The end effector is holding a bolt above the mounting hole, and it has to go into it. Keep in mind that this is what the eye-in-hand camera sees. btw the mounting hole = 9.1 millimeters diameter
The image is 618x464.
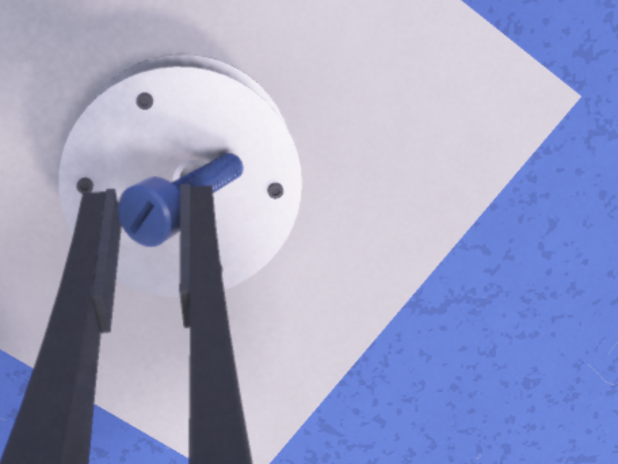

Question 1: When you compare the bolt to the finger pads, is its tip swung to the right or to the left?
Right
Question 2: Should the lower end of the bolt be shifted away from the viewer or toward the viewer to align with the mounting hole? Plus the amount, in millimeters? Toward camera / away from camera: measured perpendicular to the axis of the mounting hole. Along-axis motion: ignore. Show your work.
Tip at (232, 165), mounting hole at (194, 180)
Gap along the axis ≈ 5.6 mm
Pushed straight in, it lands at (231, 160)
Its miss has a component of 19.8 px toward the viewer
Scale that way ≈ 3.31 px/mm
Offset = 19.8 / 3.31 = 6.0 mm
Final answer: Away, 6.0 mm
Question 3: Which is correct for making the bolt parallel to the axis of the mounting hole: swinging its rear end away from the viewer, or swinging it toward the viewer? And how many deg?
Toward, 1°
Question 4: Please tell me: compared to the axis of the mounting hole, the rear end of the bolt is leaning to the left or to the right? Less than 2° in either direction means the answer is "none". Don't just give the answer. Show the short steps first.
Tip at (232, 165)
30 mm back along its center line: (172, 200)
If it were straight, that would be at (235, 202)
The difference has a component of 63.8 px to the left
At about 4.13 px/mm, that's 63.8 / 4.13 = 15.4 mm
Its rear end leans asin(15.4 / 30) = 31° that way, so its tip points to the right
Final answer: Left
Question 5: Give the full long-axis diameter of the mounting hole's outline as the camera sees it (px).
31 px
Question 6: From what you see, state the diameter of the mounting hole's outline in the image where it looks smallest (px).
30 px
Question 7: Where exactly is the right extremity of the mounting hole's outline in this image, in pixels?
(210, 180)
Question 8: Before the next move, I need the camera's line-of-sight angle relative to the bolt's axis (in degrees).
34°
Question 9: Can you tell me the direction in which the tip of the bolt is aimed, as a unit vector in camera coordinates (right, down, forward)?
[0.48, -0.26, 0.84]
